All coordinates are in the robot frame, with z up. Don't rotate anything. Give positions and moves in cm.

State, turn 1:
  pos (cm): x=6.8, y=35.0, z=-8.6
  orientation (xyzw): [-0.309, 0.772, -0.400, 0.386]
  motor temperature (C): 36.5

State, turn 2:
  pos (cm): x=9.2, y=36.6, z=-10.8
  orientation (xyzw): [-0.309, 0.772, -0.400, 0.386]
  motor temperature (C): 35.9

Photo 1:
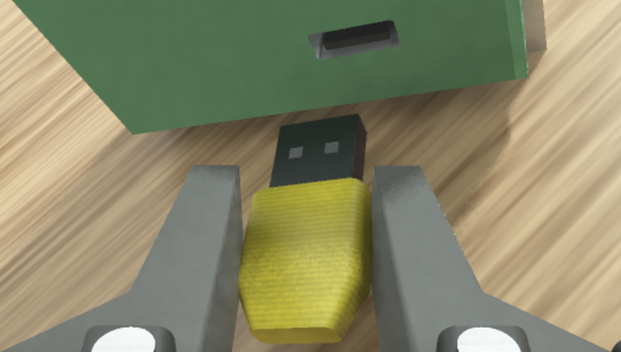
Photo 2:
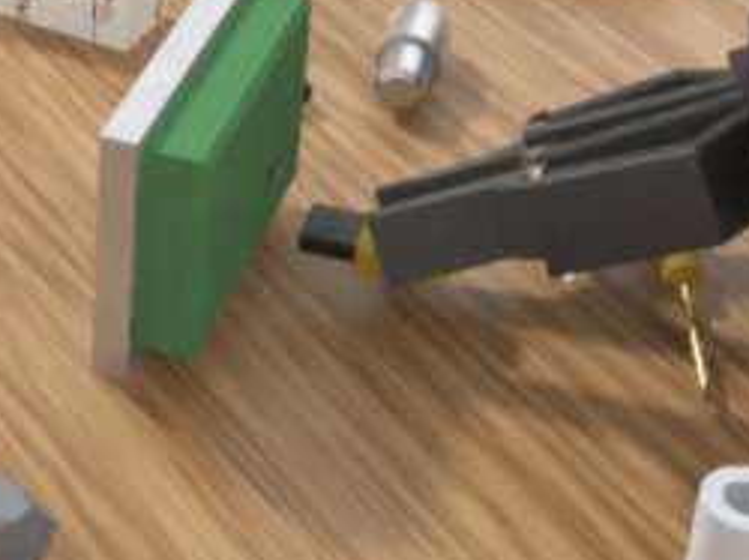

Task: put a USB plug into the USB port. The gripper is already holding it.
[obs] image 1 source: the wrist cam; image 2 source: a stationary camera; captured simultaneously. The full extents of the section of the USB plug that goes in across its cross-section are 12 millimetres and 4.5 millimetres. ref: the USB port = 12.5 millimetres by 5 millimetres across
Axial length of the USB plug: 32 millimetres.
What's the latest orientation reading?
[-0.309, 0.772, -0.400, 0.386]
